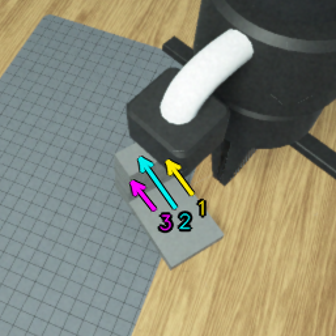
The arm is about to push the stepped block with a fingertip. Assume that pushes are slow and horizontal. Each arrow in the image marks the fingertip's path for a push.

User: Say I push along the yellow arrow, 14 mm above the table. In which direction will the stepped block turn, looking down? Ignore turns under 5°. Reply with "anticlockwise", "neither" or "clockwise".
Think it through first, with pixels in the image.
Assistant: The push goes from [191, 193] to [168, 162].
In the image, it goes mostly up.
The center of mass is at [156, 184].
The push's line passes right of the center of mass.
Pushing up, right of the center of mass, turns it counterclockwise.
Answer: anticlockwise
